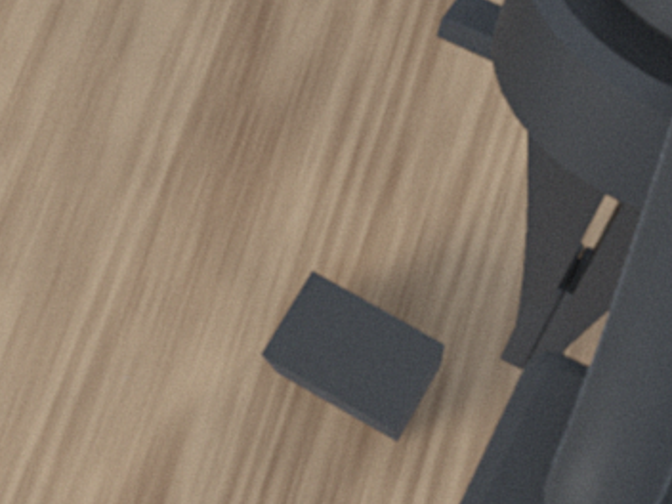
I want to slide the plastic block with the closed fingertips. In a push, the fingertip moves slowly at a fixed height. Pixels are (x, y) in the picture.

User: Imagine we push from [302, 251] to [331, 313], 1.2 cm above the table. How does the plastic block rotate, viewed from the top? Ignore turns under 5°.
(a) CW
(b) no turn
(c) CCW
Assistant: b
